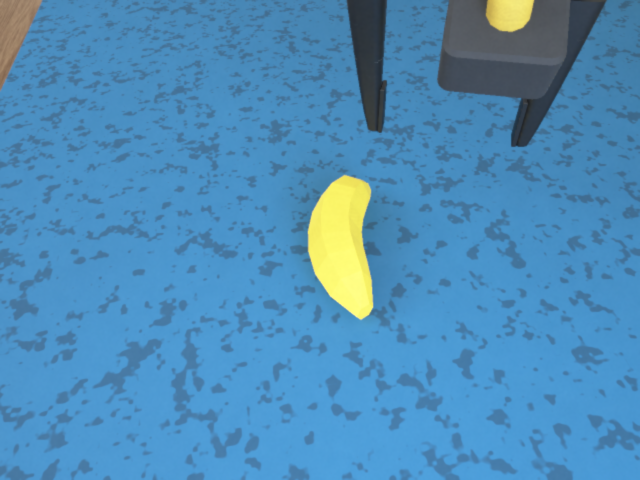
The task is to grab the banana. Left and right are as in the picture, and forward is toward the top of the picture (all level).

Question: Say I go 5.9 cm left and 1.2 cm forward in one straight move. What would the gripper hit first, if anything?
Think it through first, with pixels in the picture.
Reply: Path of the gripper's tip: [445, 134] to [343, 125]
Height above the table: 4.4 cm to 4.4 cm
Nothing is in the way.
Answer: Nothing
